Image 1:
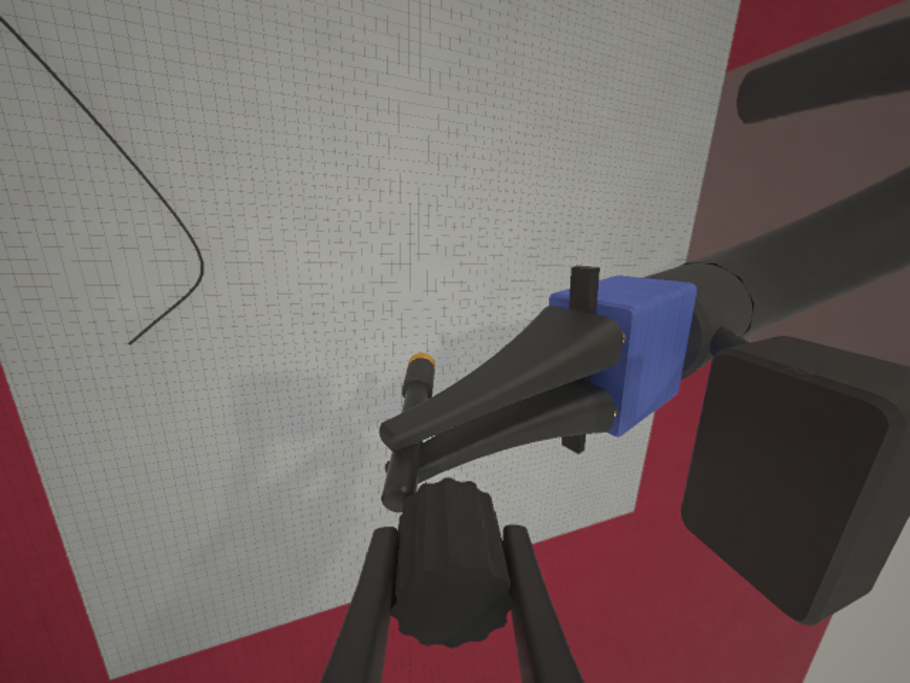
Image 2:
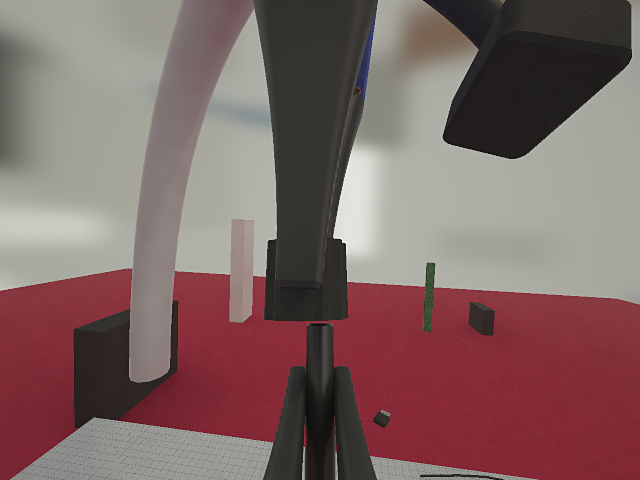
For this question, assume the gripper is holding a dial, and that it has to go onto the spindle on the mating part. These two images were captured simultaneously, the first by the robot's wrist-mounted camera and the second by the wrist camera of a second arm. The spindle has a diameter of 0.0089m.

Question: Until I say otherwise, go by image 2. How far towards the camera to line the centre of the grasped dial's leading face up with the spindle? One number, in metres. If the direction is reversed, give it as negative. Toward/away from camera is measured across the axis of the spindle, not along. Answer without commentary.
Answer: -0.0122
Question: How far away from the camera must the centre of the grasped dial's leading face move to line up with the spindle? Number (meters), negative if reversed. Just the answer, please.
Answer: 0.0122
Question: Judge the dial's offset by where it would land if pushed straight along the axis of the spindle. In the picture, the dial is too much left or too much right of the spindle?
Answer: Too much left
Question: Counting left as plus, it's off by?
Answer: 4.3 mm
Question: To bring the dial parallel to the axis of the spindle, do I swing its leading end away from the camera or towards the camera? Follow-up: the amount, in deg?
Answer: 3° towards
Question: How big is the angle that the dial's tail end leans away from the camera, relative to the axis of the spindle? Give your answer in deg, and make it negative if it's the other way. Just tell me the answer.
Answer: -3
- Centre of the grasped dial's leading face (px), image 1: x=447, y=516
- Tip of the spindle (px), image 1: x=398, y=501
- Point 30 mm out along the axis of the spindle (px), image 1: x=374, y=637
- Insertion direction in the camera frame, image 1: [-0.02, -0.35, 0.94]
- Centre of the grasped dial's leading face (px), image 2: x=306, y=318
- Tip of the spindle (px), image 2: x=319, y=323
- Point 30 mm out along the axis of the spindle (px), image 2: x=319, y=238
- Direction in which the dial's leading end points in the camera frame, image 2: [0.01, 0.97, -0.25]
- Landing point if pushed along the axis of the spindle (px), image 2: x=306, y=324
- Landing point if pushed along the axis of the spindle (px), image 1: x=447, y=511
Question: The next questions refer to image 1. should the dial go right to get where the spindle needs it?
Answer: no
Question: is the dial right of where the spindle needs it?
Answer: yes
